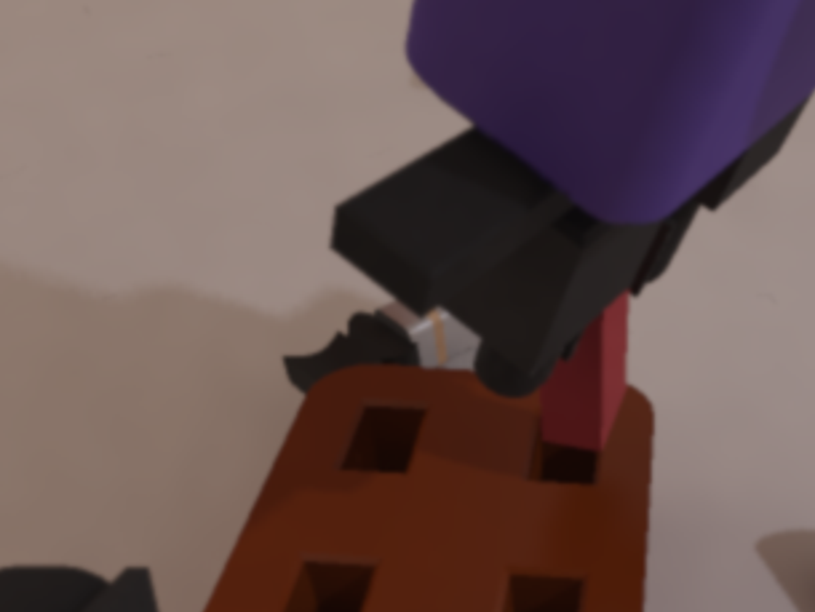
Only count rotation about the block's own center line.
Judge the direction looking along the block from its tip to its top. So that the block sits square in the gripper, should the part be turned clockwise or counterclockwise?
counterclockwise

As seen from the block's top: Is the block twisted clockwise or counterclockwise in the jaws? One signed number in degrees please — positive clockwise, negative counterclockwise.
-17

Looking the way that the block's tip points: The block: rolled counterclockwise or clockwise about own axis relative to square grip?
counterclockwise
